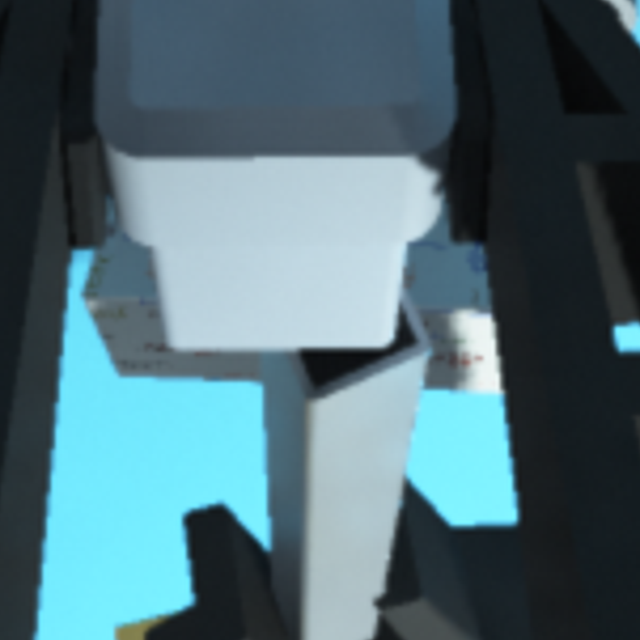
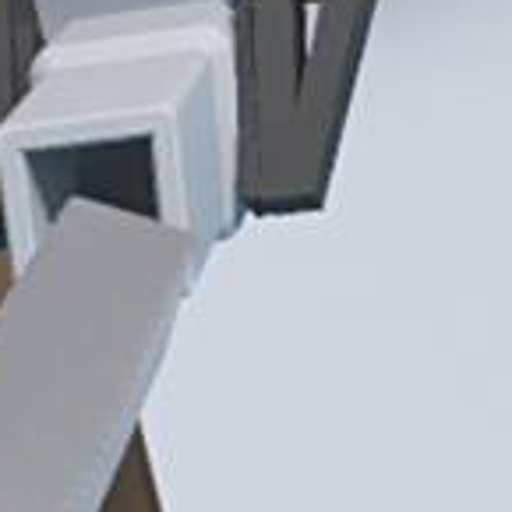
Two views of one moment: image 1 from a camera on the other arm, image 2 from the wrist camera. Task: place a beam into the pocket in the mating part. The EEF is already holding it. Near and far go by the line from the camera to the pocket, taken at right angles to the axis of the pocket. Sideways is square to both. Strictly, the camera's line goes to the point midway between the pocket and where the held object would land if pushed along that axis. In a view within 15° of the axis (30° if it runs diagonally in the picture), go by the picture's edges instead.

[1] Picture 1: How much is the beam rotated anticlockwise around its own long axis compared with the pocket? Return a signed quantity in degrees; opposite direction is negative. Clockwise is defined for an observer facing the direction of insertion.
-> -23
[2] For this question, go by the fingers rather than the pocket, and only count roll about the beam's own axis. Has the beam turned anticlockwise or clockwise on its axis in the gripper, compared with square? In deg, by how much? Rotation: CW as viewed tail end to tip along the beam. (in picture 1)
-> 13 degrees clockwise
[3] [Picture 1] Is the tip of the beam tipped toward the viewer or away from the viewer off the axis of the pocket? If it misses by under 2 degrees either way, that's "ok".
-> ok
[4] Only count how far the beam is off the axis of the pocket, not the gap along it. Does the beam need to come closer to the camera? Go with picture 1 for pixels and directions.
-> Yes.
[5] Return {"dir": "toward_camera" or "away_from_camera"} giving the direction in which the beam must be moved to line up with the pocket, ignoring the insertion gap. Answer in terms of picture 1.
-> {"dir": "toward_camera"}
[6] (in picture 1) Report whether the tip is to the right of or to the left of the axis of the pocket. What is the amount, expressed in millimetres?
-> 4.7 mm right
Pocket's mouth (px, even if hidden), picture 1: (277, 238)
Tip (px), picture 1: (342, 313)
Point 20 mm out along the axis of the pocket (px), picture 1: (278, 334)
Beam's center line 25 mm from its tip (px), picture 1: (336, 406)
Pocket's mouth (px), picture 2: (93, 214)
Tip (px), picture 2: (115, 282)
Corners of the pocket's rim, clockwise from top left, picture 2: (21, 154), (149, 137), (164, 274), (40, 288)
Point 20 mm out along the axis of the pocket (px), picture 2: (46, 287)
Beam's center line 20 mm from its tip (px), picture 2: (67, 373)
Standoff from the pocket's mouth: 17.8 mm
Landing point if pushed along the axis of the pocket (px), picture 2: (152, 218)
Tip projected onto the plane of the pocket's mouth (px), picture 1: (348, 225)
